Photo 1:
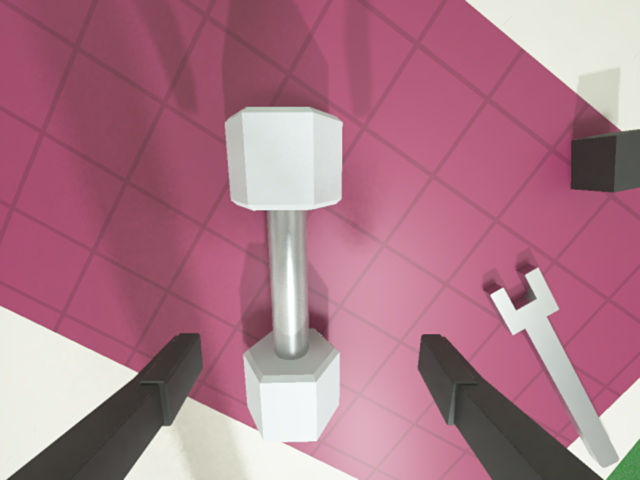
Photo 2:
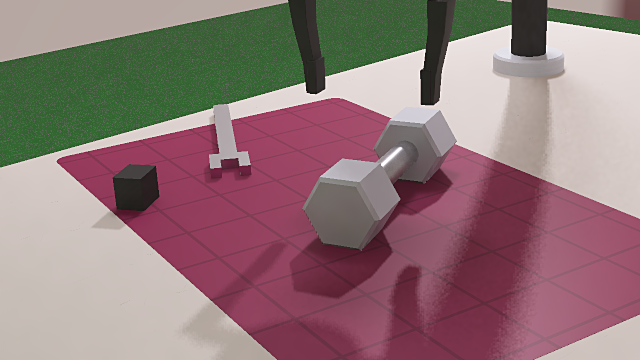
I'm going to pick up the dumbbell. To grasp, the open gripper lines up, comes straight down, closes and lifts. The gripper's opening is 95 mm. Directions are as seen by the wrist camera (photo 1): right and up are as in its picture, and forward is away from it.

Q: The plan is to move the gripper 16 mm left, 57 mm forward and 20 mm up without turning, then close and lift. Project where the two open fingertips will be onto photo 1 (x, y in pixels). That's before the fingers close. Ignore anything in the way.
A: [213, 285] and [362, 286]

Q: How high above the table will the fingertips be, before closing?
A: 33 mm

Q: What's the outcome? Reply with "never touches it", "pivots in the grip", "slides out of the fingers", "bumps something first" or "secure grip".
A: slides out of the fingers

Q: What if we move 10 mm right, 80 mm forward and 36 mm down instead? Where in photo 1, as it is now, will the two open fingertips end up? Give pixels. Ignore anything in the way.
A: [262, 358] and [394, 358]

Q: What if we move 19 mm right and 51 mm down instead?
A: [246, 468] and [462, 466]

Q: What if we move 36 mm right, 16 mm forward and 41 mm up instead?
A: [288, 254] and [478, 256]

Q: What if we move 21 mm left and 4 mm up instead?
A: [154, 341] and [371, 342]

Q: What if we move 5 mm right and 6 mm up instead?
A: [213, 338] and [429, 339]

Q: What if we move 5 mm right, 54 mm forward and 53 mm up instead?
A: [246, 232] and [397, 234]

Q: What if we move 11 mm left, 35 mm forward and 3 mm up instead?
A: [207, 321] and [377, 322]
